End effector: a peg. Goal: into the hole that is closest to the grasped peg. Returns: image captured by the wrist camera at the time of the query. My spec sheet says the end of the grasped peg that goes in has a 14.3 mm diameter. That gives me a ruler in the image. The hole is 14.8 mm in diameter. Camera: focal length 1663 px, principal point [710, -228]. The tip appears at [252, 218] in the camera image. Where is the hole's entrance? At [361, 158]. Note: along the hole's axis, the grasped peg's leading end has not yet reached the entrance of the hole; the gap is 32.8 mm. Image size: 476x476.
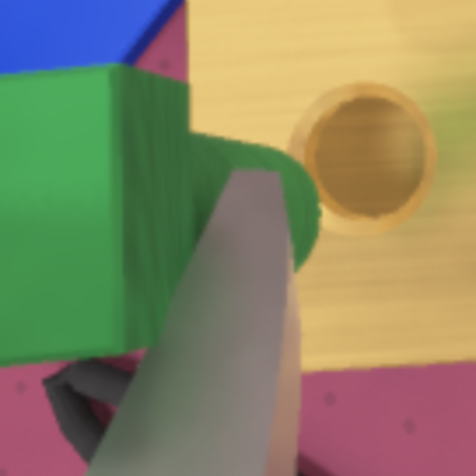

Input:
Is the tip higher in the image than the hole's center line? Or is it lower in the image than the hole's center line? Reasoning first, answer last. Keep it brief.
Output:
Tip at [252, 218], hole at [361, 158]
Gap along the axis ≈ 32.8 mm
Pushed straight in, it lands at [332, 190]
Its miss has a component of 31.8 px toward the bottom of the picture
Scale that way ≈ 8.61 px/mm
Offset = 31.8 / 8.61 = 3.7 mm
=> Lower
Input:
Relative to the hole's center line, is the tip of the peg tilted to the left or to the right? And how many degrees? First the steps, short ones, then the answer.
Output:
Tip at [252, 218]
50 mm back along its center line: [96, 219]
If it were straight, that would be at [43, 291]
The difference has a component of 47.1 px to the right
At about 14.11 px/mm, that's 47.1 / 14.11 = 3.3 mm
Its tail end leans asin(3.3 / 50) = 4° that way, so its tip points to the left
=> 4° left
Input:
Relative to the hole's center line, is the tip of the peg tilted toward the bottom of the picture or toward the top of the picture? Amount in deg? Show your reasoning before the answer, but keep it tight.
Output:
Tip at [252, 218]
50 mm back along its center line: [96, 219]
If it were straight, that would be at [43, 291]
The difference has a component of 71.4 px toward the top of the picture
At about 14.74 px/mm, that's 71.4 / 14.74 = 4.8 mm
Its tail end leans asin(4.8 / 50) = 6° that way, so its tip points toward the bottom of the picture
=> 6° down
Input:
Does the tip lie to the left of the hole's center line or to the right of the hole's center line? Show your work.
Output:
Tip at [252, 218], hole at [361, 158]
Gap along the axis ≈ 32.8 mm
Pushed straight in, it lands at [332, 190]
Its miss has a component of 27.7 px to the left
Scale that way ≈ 8.34 px/mm
Offset = 27.7 / 8.34 = 3.3 mm
=> Left
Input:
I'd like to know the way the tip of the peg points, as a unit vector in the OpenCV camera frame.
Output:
[-0.05, 0.26, 0.97]
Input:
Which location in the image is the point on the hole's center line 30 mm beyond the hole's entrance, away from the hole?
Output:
[294, 178]
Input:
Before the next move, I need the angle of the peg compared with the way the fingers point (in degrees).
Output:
39
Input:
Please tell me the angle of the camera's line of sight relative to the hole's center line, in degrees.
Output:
13
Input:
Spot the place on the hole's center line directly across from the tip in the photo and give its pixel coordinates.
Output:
[286, 180]
